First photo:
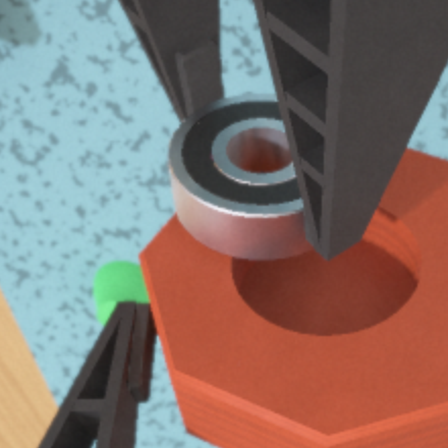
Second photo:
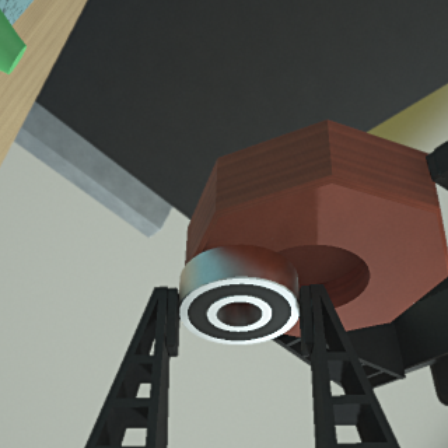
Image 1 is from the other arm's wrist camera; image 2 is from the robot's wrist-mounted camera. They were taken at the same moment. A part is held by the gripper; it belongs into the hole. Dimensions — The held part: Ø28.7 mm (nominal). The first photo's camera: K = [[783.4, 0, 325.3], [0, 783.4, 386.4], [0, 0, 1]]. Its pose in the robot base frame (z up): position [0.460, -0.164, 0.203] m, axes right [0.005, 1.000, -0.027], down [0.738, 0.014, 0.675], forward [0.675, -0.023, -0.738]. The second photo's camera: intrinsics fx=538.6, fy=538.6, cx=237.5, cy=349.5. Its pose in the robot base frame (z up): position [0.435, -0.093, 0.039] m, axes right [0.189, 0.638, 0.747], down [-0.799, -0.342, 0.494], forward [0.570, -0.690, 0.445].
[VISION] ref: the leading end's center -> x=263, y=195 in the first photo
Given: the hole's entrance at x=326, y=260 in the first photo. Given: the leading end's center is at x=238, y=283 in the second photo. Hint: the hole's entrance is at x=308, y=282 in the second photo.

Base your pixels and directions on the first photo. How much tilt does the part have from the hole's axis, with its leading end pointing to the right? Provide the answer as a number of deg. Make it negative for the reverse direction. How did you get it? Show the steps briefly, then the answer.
Leading end at x=263, y=195
10 mm back along its center line: x=261, y=144
If it were straight, that would be at x=258, y=144
The difference has a component of 3.4 px to the right
At about 6.6 px/mm, that's 3.4 / 6.6 = 0.5 mm
Its back end leans asin(0.5 / 10) = 3° that way, so its leading end points to the left
Answer: -3
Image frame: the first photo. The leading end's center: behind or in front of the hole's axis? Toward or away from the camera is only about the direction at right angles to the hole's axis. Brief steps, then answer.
The first photo: leading end at x=263, y=195, hole at x=326, y=260
The second photo: leading end at x=238, y=283, hole at x=308, y=282
Let g be the gap along the axis, d the offset away from the first photo's camera, and s the offset to the right in the first photo
s ≈ -9.3 mm
In the first photo it looks 10.6 mm out along the axis: 0.69 g + 0.72 d + 0.04 s = 10.6
In the second photo it looks -0.9 mm out along the axis: 0.83 g - 0.38 d - 0.41 s = -0.9
Solving: g = 0.9 mm, d = 14.4 mm
Answer: Behind
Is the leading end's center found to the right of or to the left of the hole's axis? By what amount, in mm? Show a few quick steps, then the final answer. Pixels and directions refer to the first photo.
Leading end at x=263, y=195, hole at x=326, y=260
Gap along the axis ≈ 0.9 mm
Pushed straight in, it lands at x=263, y=199
Its miss has a component of 58.8 px to the left
Scale that way ≈ 6.33 px/mm
Offset = 58.8 / 6.33 = 9.3 mm
Answer: 9.3 mm left
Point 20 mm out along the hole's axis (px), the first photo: x=324, y=155
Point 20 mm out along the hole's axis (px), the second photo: x=312, y=355
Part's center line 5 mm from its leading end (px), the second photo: x=239, y=300
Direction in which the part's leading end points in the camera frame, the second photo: [-0.02, -0.87, 0.49]
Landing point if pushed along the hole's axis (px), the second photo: x=238, y=280
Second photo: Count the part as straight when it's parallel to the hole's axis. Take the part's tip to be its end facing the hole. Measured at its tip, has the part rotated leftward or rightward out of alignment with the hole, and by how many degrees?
Leftward, 2°
